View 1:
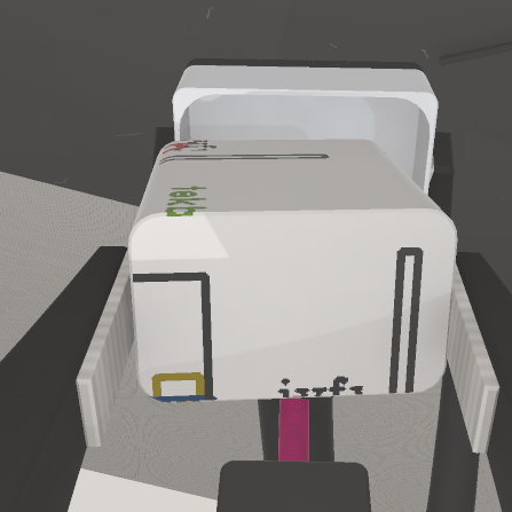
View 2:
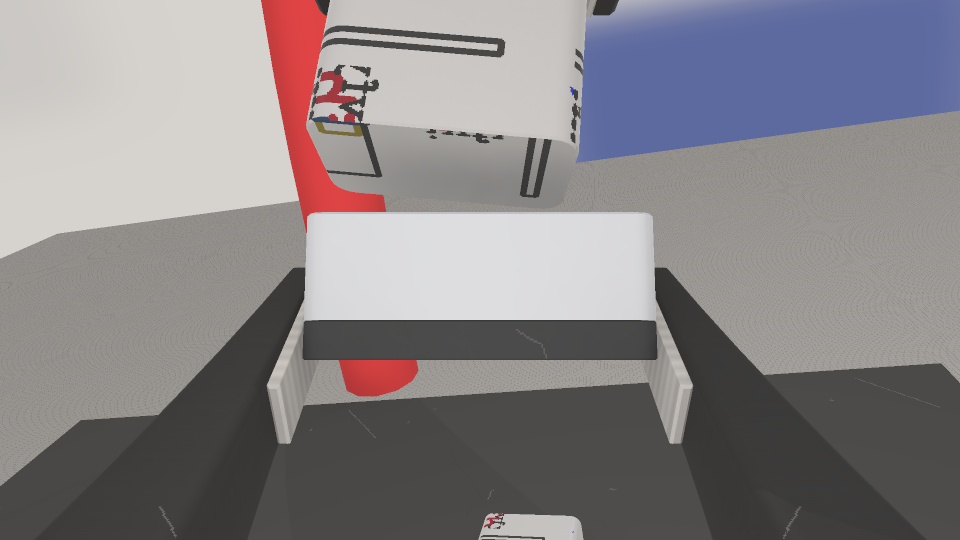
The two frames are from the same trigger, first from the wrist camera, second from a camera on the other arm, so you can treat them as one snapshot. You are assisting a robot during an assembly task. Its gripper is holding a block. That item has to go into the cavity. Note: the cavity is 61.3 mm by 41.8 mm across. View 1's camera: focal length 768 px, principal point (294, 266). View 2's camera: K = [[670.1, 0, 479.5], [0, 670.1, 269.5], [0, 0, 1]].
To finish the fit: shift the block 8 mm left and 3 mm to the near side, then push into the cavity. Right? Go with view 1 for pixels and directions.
Not yet. That move goes the wrong way. Swing the block's tail end 5.2° left and 10.3° to the far side, pivoting on its leading end. Move the block 8 mm right and 3 mm to the near side. Then slide it straight in.
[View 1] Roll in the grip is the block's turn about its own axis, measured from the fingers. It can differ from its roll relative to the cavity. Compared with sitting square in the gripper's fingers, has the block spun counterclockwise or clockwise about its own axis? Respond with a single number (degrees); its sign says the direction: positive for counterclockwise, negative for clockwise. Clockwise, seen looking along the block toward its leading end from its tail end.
0.5
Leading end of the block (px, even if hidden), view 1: (272, 210)
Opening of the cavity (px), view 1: (303, 176)
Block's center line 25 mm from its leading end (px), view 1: (279, 243)
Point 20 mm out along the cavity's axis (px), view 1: (304, 211)
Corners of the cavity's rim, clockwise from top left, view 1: (177, 93), (433, 98), (416, 250), (186, 246)
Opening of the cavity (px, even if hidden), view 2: (479, 234)
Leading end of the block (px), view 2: (444, 169)
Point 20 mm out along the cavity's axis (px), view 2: (479, 143)
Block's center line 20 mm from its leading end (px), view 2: (454, 87)
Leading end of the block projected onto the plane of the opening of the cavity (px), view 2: (443, 231)
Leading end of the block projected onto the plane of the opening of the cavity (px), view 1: (273, 186)
